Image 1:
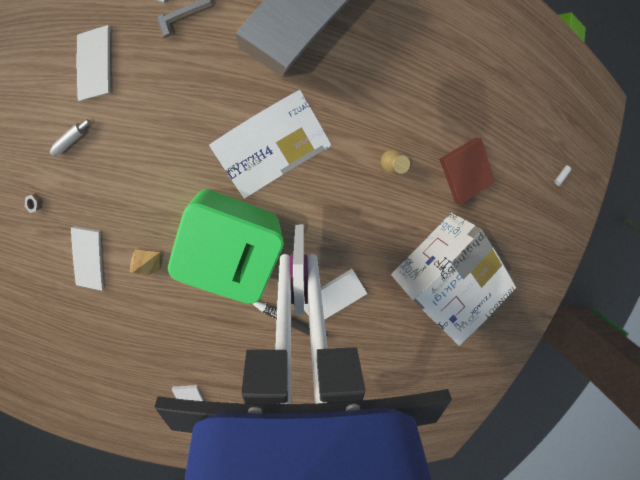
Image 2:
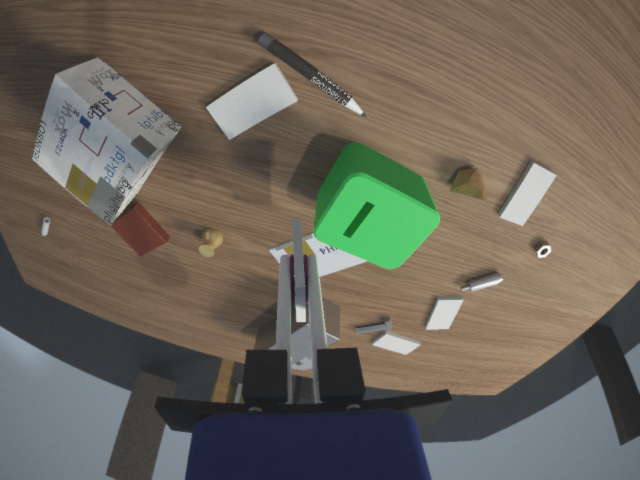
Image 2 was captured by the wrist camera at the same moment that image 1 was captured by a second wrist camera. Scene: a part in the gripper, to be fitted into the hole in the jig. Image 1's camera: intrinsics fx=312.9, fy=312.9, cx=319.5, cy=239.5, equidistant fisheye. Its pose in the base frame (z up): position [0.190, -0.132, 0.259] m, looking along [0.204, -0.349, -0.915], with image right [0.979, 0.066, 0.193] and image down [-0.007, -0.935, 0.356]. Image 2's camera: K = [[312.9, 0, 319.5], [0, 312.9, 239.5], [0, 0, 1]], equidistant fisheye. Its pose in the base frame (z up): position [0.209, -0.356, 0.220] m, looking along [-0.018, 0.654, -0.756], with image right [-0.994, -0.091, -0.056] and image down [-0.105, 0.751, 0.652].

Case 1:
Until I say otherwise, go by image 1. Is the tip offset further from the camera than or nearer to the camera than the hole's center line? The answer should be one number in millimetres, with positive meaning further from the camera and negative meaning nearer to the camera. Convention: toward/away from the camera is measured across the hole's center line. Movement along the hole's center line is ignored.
-11.0

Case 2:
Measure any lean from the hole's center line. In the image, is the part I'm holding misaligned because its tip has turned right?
Yes

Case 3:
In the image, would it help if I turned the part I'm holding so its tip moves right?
No

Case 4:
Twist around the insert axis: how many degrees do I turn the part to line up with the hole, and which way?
24.5°, clockwise

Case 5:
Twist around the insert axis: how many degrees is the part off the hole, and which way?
24.5°, counterclockwise

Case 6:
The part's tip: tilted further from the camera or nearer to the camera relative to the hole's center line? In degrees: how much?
0.8 deg nearer

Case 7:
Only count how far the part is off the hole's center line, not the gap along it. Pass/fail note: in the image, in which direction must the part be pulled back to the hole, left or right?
Left

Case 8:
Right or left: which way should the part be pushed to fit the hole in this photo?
It should be pushed to the left.
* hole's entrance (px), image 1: (242, 263)
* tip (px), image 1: (299, 245)
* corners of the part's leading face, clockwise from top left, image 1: (295, 224), (303, 224), (303, 265), (296, 265)
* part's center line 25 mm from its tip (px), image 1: (299, 261)
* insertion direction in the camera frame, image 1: [-0.19, -0.36, 0.91]
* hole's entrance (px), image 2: (358, 220)
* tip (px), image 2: (296, 236)
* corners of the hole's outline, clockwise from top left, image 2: (366, 201), (375, 205), (350, 238), (342, 234)
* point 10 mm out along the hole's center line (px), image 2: (358, 229)
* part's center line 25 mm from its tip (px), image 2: (298, 261)
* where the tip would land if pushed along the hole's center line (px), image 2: (297, 232)
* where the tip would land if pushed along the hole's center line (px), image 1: (298, 243)

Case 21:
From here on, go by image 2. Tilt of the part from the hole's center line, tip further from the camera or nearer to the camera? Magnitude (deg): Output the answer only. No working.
1.3 deg further

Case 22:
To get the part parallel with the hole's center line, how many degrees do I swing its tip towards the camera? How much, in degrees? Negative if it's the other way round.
1.3
